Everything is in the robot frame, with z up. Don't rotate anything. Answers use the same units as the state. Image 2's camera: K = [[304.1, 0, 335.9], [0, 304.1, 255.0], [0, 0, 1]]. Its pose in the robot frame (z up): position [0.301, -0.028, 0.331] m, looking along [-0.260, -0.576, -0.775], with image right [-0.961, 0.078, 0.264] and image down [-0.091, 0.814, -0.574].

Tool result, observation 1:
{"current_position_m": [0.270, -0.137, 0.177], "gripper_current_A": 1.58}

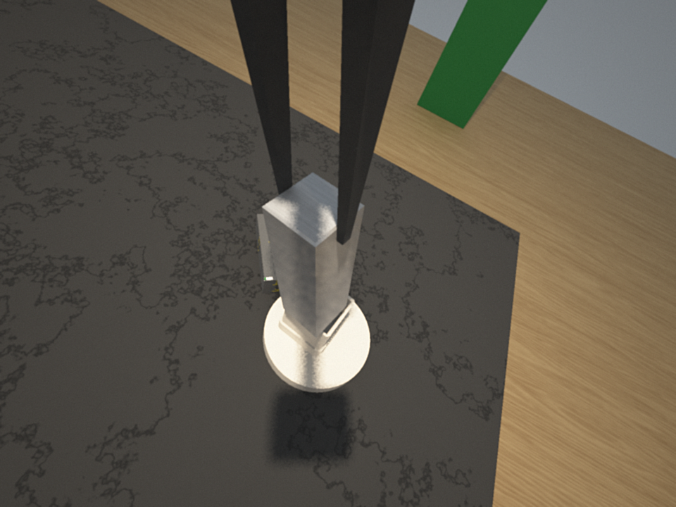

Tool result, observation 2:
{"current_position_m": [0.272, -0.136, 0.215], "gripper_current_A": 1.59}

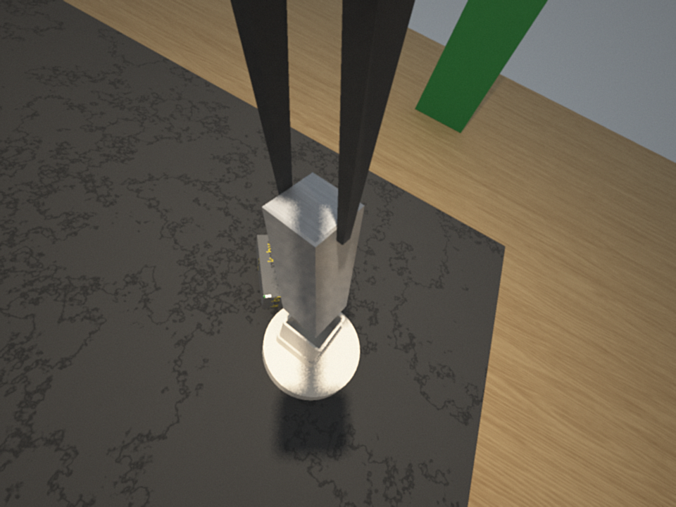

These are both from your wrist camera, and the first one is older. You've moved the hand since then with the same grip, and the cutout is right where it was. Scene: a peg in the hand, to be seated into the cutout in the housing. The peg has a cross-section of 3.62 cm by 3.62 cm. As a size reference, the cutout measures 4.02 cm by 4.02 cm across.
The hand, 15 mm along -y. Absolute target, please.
[0.272, -0.151, 0.215]
